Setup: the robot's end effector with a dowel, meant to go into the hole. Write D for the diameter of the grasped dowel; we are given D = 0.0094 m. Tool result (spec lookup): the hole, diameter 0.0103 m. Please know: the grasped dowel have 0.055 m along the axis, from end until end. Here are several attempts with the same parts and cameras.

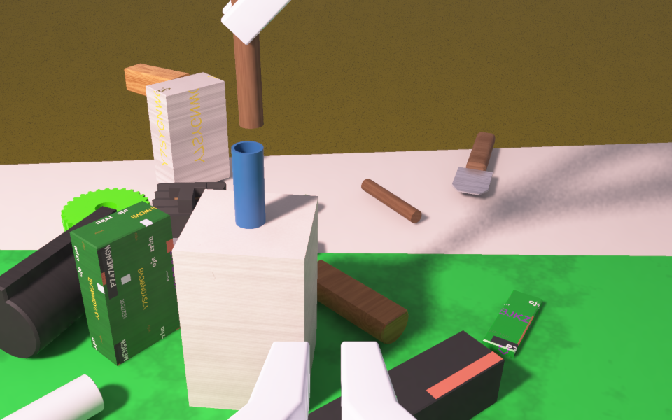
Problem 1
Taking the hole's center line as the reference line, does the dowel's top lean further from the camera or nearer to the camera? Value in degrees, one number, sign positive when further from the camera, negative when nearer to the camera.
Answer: 3
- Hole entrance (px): (247, 147)
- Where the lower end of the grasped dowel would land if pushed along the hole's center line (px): (252, 147)
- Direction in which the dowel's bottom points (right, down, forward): [0.00, 0.89, 0.45]

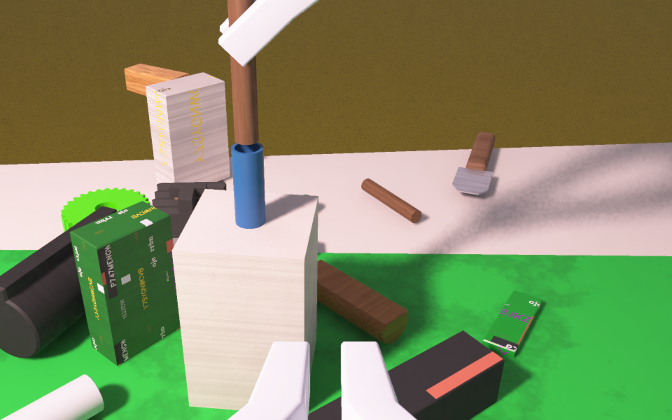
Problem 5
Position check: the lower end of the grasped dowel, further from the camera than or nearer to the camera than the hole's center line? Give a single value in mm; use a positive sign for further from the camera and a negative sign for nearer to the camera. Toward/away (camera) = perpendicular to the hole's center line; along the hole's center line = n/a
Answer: 0.3
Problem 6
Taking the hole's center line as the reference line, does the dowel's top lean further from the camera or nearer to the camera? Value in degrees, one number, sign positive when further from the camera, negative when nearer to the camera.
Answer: 0
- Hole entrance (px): (247, 147)
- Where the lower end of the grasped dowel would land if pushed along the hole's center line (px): (247, 147)
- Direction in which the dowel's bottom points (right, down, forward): [-0.03, 0.87, 0.50]

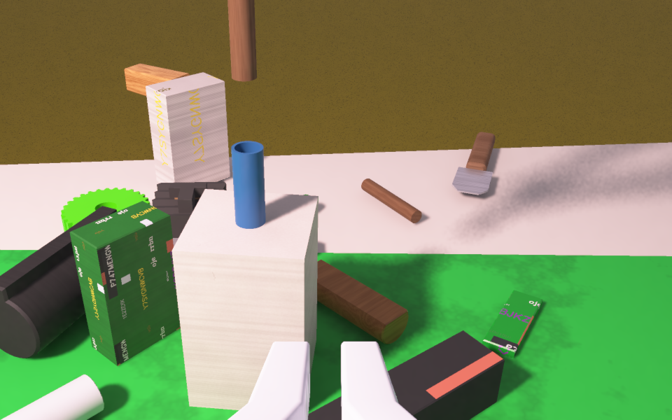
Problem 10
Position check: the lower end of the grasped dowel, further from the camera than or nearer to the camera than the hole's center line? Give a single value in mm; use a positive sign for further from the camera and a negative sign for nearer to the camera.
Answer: 0.0
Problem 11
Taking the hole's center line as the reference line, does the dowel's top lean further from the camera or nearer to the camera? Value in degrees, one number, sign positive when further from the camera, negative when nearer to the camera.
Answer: 0
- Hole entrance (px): (247, 147)
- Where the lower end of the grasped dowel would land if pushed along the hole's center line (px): (247, 147)
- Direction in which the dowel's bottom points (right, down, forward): [-0.02, 0.87, 0.49]

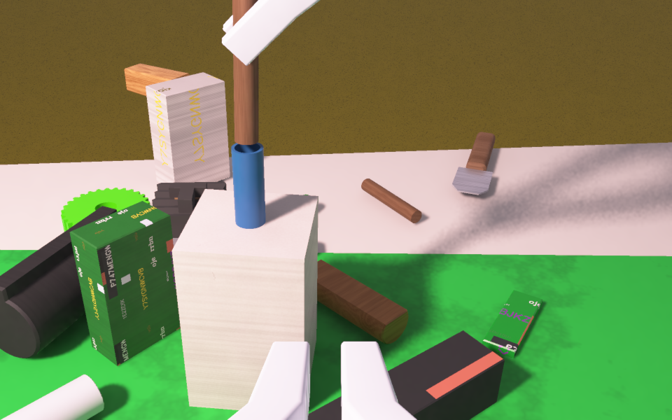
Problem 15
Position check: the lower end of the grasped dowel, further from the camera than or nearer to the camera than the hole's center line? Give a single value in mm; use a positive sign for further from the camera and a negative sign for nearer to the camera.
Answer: 0.1
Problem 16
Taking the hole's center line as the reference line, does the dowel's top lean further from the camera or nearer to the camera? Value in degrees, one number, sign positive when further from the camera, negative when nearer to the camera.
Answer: 2
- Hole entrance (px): (247, 147)
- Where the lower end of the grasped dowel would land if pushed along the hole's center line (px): (246, 147)
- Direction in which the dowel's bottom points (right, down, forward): [-0.05, 0.88, 0.46]

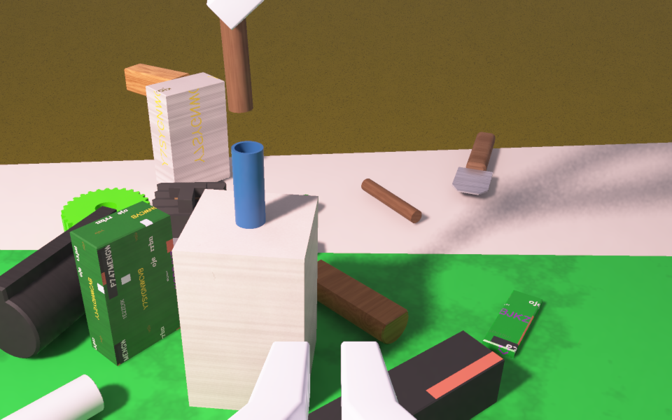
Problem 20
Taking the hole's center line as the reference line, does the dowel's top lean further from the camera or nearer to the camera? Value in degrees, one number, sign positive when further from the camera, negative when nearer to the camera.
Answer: 1
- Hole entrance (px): (247, 147)
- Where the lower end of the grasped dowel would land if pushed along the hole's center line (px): (242, 147)
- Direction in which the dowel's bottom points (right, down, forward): [0.02, 0.88, 0.48]

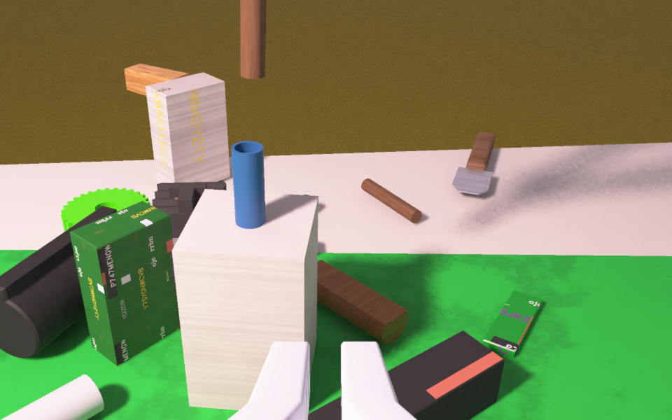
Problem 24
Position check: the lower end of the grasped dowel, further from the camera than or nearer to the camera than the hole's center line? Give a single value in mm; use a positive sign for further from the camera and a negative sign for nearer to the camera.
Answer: 6.4
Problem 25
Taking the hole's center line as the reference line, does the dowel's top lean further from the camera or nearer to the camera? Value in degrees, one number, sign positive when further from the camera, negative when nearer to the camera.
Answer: 1
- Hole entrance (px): (247, 147)
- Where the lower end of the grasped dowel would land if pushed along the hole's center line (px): (255, 140)
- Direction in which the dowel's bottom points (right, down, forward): [-0.07, 0.88, 0.48]

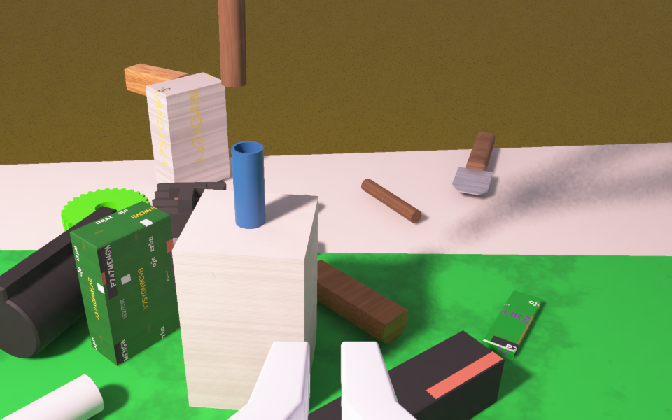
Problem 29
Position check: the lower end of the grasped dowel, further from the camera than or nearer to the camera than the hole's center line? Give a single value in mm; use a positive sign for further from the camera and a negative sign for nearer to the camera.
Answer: -2.5
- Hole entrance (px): (247, 147)
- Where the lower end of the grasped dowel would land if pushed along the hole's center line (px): (237, 150)
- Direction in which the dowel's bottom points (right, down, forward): [-0.05, 0.87, 0.49]

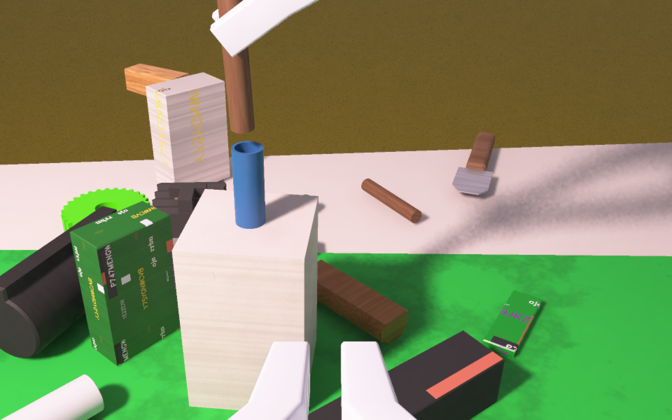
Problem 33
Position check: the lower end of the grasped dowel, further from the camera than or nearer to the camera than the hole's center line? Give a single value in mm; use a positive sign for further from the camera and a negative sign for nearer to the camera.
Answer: -0.4
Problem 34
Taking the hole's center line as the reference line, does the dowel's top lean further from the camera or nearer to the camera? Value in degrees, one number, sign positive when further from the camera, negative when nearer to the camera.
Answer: -5
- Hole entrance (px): (247, 147)
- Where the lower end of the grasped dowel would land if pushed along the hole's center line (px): (243, 148)
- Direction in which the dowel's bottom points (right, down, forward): [0.01, 0.83, 0.56]
